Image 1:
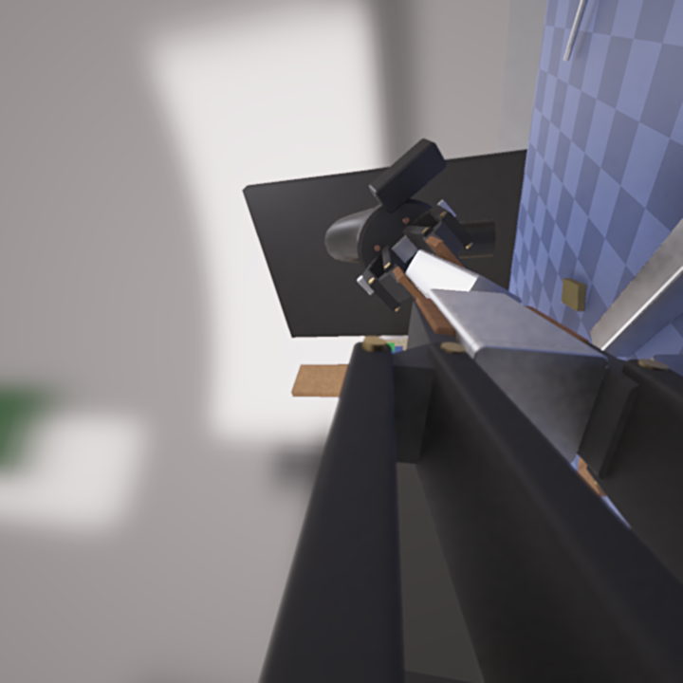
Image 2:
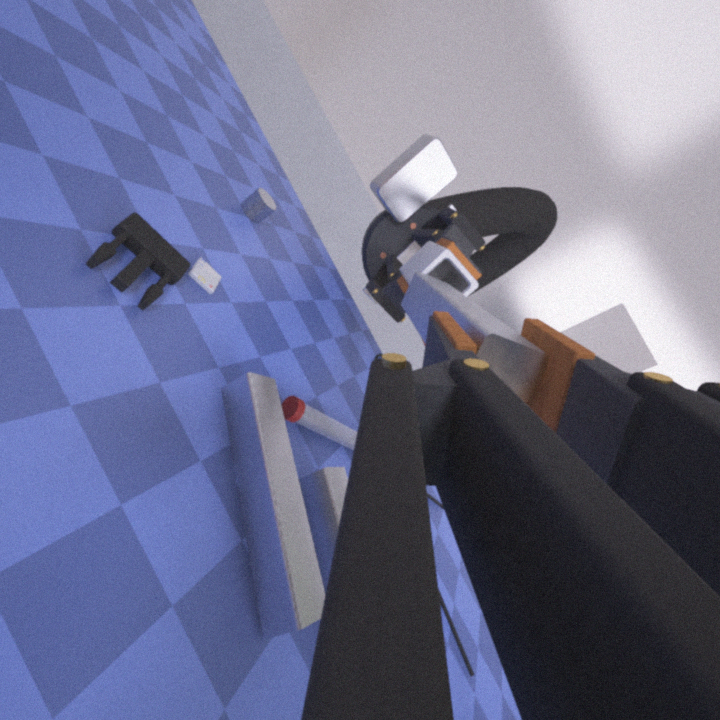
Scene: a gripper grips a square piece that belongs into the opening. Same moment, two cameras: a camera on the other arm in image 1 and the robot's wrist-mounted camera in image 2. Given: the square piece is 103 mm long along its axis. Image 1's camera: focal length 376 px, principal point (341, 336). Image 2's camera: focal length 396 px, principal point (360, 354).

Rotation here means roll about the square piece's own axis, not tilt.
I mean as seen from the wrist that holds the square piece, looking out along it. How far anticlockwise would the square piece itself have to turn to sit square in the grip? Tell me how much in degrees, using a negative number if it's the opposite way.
+18
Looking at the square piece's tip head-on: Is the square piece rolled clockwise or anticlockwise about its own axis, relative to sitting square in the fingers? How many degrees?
anticlockwise, 18°
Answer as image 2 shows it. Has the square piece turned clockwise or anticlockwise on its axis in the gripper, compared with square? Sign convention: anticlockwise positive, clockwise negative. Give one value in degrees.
-18
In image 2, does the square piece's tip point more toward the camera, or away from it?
away
